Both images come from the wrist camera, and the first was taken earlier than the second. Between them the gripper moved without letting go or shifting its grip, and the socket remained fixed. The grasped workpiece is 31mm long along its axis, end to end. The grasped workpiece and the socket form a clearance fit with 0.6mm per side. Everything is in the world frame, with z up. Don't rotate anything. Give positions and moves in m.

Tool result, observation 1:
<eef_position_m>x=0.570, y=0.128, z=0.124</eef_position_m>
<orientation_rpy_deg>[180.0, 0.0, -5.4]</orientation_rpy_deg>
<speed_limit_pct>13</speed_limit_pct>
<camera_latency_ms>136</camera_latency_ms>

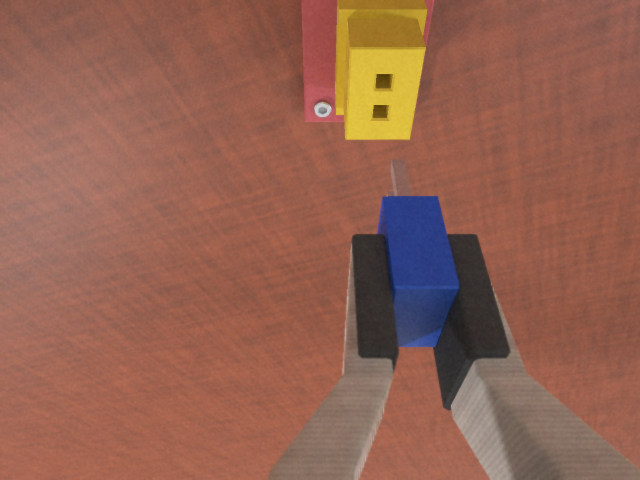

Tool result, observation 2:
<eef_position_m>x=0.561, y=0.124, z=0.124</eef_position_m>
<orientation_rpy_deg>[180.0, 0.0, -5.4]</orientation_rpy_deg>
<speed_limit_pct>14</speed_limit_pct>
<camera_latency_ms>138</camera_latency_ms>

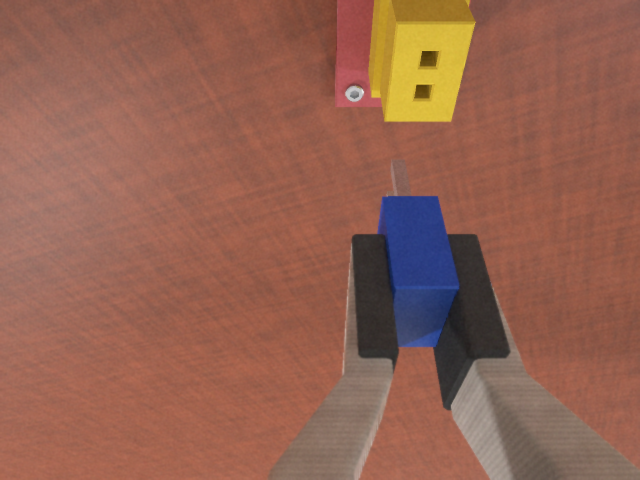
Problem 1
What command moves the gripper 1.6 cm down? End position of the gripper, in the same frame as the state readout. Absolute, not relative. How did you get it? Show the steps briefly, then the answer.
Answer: Now at x=0.561, y=0.124, z=0.124
Move by x=0.000, y=0.000, z=-0.016
x: 0.561 + 0.000 = 0.561
y: 0.124 + 0.000 = 0.124
z: 0.124 - 0.016 = 0.108
So: x=0.561, y=0.124, z=0.108
